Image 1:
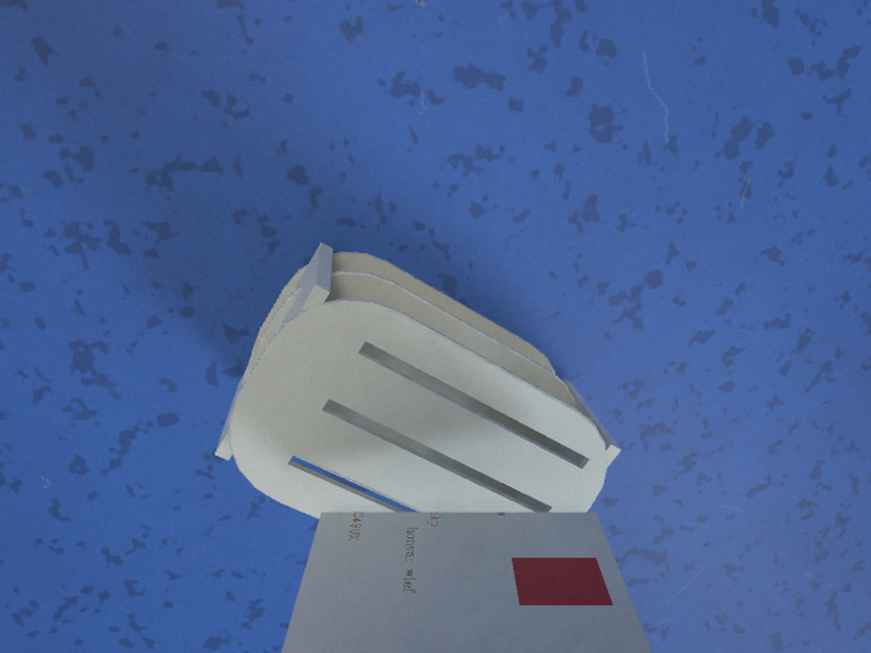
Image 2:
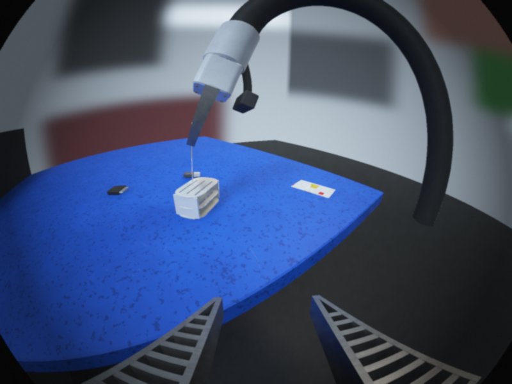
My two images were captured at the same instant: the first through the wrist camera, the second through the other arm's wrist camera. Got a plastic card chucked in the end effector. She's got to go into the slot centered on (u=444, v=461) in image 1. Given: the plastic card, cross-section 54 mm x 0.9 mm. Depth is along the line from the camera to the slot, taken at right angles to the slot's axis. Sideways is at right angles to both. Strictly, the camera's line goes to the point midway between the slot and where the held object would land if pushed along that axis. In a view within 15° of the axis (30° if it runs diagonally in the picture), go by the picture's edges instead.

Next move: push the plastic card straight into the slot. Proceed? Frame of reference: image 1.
Not yet. Tilt the plastic card's back end 7° right and 4° away from the camera, pivoting on its leading end. Twist it 32° clockwise, as seen from its back end. Shift the plastic card 5.4 mm towards the camera. Then slide it straight in.
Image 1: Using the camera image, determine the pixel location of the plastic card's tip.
[458, 513]
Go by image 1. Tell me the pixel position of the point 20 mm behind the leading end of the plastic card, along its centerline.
[462, 584]
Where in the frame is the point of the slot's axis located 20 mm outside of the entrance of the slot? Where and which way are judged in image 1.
[459, 523]
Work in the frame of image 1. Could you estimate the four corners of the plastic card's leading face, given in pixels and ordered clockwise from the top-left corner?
[328, 511], [588, 511], [588, 515], [328, 515]
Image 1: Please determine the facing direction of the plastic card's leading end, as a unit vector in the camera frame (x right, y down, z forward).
[0.00, -0.32, 0.95]
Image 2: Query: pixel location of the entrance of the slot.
[196, 186]
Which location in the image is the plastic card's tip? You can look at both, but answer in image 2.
[192, 180]
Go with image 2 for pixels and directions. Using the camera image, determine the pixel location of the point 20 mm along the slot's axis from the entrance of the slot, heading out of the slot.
[195, 174]
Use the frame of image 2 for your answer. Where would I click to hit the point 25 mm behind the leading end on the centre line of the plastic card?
[192, 164]
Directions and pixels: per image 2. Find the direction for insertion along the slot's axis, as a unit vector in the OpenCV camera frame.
[-0.04, 0.91, 0.41]
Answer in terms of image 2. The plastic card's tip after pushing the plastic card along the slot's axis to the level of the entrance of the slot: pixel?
[193, 187]
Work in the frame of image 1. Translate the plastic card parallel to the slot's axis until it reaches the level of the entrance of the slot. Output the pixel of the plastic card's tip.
[450, 482]
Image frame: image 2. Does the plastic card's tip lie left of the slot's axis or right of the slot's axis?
left
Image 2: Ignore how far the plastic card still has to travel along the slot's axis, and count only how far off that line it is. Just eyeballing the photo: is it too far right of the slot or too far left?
It's too far left.
